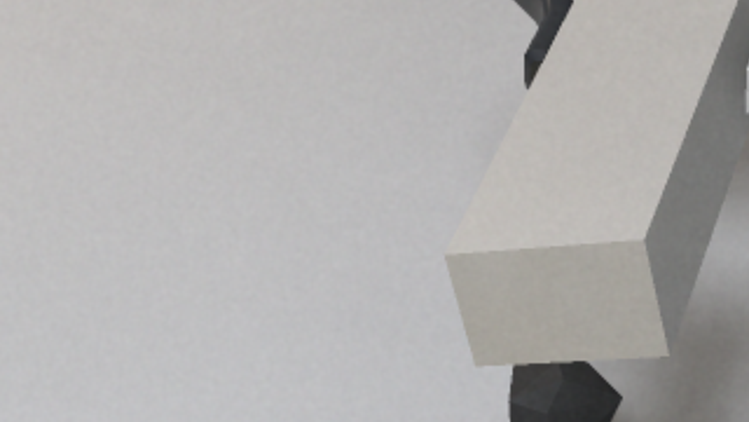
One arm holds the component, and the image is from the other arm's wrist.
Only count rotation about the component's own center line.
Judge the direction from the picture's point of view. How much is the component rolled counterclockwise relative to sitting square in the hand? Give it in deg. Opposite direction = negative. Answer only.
11
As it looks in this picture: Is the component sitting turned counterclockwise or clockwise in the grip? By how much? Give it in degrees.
11° counterclockwise
